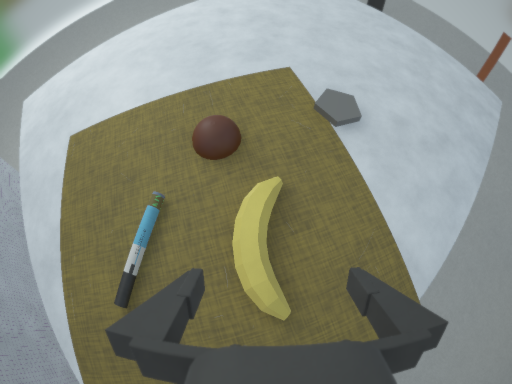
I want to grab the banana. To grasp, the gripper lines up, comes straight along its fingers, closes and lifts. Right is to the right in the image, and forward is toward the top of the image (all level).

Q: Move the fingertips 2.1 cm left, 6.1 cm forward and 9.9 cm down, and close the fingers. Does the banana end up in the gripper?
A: Yes
